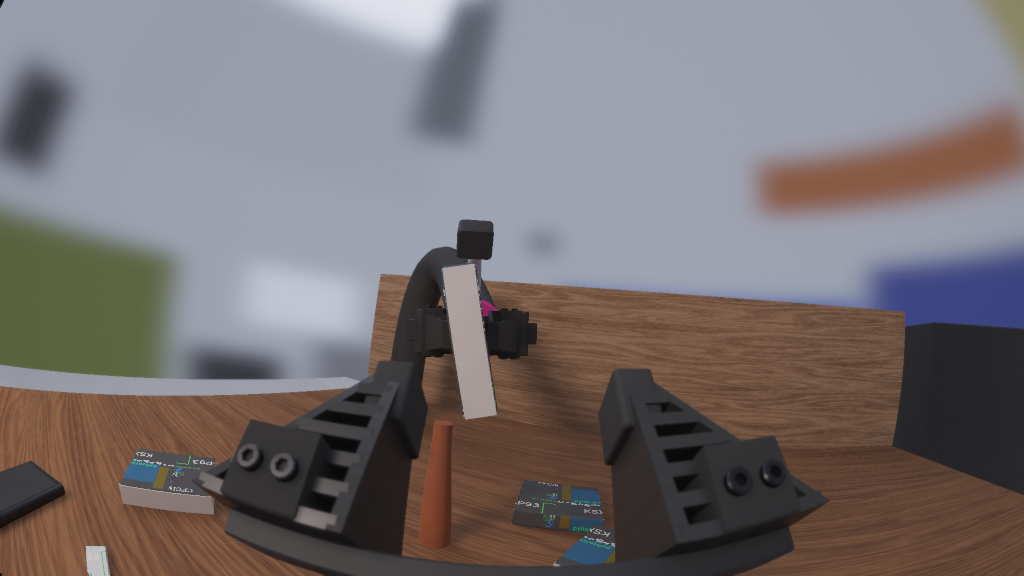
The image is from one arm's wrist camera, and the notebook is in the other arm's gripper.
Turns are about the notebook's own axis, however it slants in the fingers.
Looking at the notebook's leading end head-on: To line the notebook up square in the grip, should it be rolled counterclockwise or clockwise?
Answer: Clockwise
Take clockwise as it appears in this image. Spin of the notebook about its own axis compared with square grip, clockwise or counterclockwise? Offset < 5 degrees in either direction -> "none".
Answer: Counterclockwise
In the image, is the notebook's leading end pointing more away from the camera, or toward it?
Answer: Toward
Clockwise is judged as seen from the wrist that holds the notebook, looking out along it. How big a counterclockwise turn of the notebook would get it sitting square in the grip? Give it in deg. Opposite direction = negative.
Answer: 10
